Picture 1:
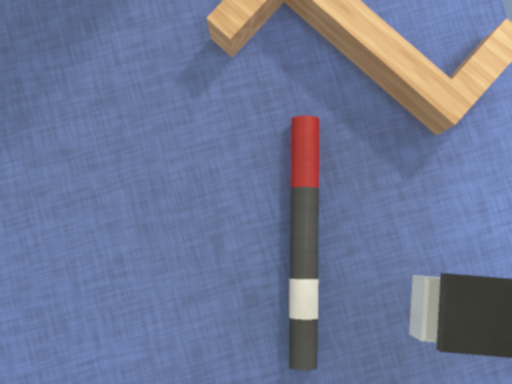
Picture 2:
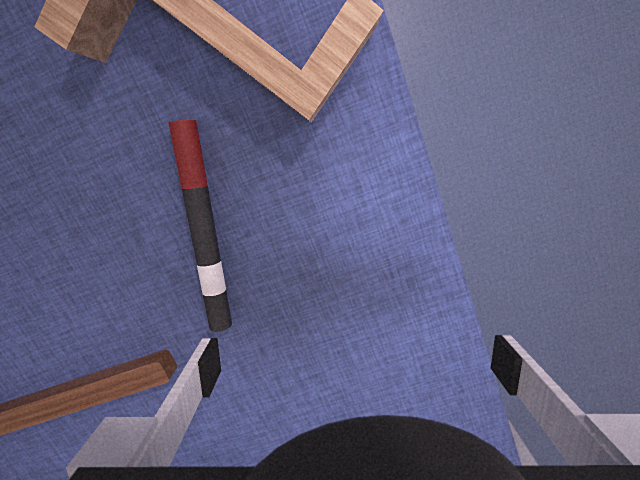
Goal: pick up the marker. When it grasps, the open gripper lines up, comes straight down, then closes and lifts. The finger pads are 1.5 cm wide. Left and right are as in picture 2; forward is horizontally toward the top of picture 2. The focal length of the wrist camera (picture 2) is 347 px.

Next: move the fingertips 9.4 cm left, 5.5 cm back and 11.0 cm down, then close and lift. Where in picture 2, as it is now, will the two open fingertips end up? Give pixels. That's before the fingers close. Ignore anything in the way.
[141, 328] and [280, 326]

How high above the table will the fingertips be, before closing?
0.6 cm

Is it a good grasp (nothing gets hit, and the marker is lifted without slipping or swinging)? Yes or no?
Yes
